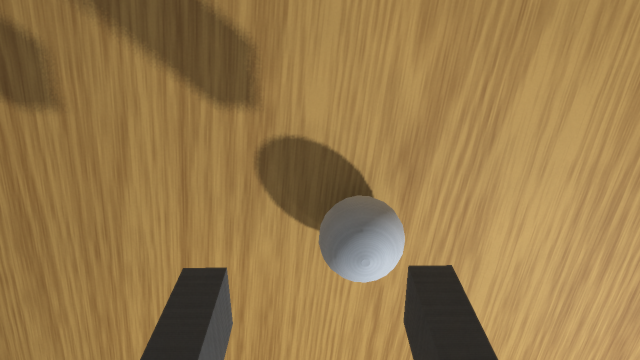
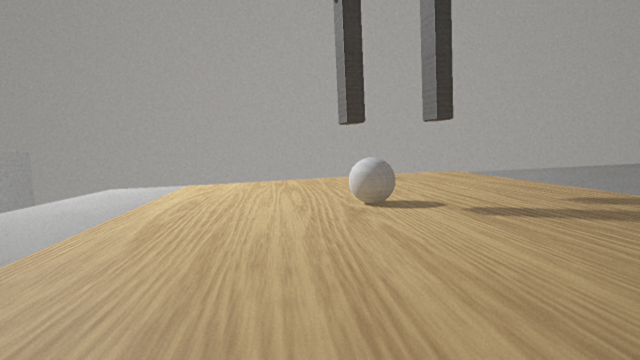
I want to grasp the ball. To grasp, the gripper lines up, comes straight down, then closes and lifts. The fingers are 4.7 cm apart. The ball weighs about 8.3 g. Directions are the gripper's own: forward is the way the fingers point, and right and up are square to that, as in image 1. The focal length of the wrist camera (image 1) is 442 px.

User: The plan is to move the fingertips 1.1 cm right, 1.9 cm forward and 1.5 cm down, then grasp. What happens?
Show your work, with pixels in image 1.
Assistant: Open fingertips: (279, 293) and (425, 291)
Their height above the table: 3.2 cm
Way in: clear.
Between the pads: nothing. They close 0.2 cm short of it.
Answer: The fingers miss it, and close on air.

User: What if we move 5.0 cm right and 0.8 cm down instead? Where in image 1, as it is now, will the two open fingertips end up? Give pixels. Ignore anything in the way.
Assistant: (415, 316) and (583, 314)

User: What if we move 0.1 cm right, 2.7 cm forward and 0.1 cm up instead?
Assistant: (247, 239) and (392, 238)

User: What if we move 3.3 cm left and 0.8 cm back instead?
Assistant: (96, 314) and (282, 312)

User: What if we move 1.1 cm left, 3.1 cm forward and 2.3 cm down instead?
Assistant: (219, 292) and (352, 291)
